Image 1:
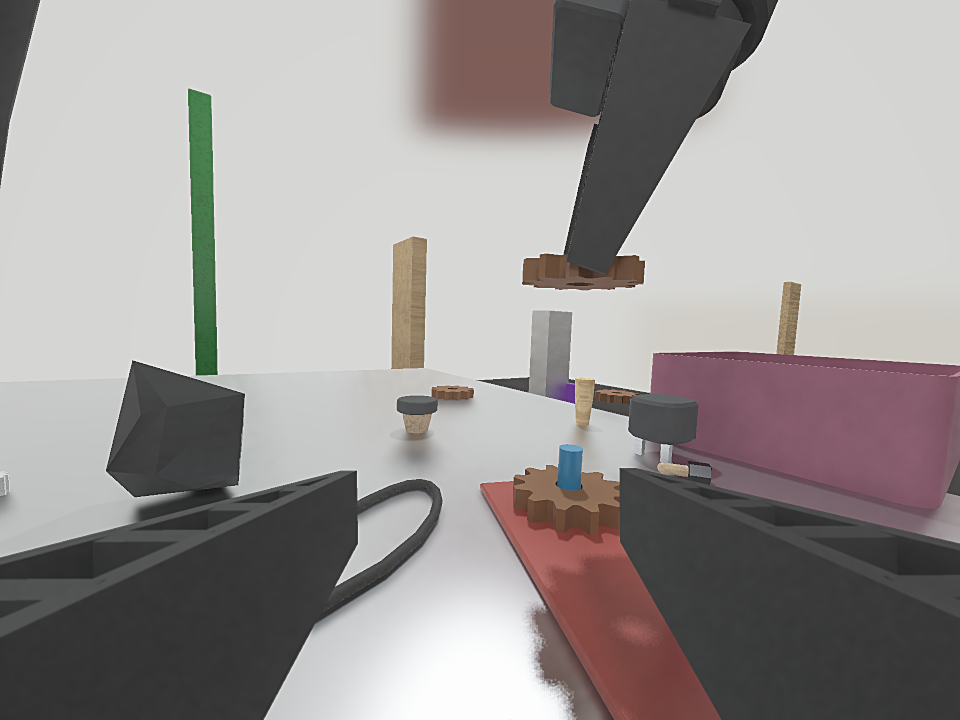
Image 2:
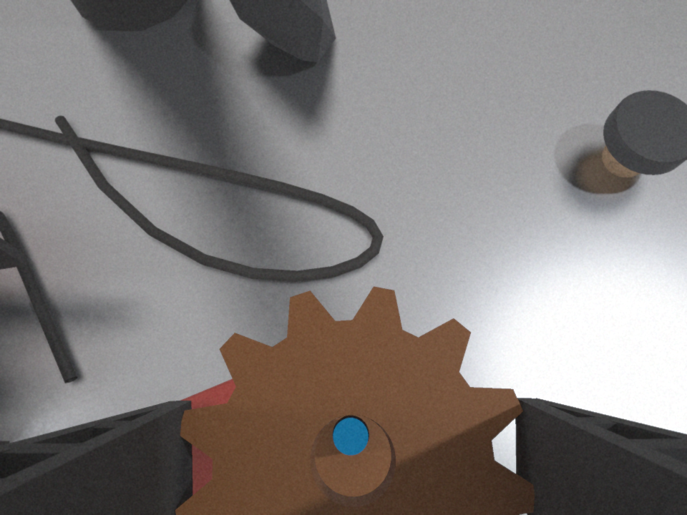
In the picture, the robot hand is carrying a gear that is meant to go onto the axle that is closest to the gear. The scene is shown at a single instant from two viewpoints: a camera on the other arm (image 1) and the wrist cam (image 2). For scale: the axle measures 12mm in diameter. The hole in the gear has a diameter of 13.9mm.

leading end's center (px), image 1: (580, 284)
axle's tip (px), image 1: (571, 447)
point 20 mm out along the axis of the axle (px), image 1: (573, 409)
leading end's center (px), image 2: (352, 454)
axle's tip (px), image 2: (350, 436)
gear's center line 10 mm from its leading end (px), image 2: (352, 459)
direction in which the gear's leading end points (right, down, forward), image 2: [0.02, 0.30, 0.95]
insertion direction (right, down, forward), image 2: [0.02, 0.30, 0.95]
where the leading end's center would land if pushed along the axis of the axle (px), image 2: (352, 436)
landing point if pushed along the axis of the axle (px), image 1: (570, 447)
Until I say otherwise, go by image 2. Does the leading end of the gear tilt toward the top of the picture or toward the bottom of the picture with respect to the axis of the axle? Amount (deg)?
0°
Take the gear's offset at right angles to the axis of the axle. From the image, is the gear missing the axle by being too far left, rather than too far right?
No
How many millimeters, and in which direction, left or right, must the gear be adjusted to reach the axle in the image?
0.7 mm, left
